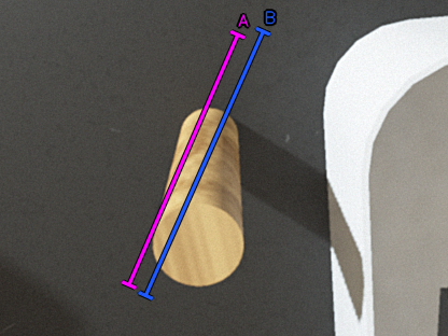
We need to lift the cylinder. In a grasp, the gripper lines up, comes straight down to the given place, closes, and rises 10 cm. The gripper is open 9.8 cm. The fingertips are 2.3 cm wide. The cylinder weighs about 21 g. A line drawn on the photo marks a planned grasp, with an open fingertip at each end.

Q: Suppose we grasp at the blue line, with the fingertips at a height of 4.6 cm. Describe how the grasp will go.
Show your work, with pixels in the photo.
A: Open fingertips: (145, 295) and (263, 31)
Way in: clear.
The fingers overlap it by 4.3 cm from their tips.
Width at the pads: 2.2 cm
Once gripped, the pads press on it head-on.
Weight: about 21 g
Center of mass: (205, 178), 0.2 cm horizontally from the middle of where it's gripped
The pads can hold that.
Answer: It's held firmly, and lifts cleanly.
